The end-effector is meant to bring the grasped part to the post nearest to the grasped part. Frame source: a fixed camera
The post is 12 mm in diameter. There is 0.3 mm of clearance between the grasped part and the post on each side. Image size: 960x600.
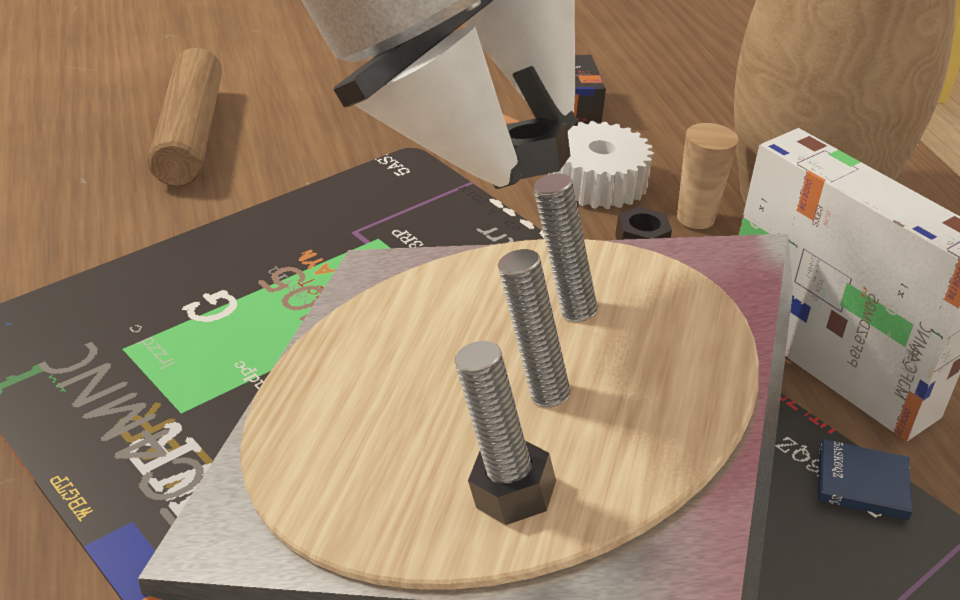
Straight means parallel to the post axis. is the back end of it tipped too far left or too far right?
right
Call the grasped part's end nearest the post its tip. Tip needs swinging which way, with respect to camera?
Away from the camera.
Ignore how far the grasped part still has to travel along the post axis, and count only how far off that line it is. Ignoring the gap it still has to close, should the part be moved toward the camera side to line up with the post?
No
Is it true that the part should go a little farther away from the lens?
Yes
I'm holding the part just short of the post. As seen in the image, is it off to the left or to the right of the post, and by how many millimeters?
To the left, 4.2 mm
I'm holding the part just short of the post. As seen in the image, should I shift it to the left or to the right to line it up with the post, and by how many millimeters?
To the right, 4.2 mm
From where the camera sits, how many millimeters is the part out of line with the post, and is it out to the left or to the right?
4.2 mm, to the left
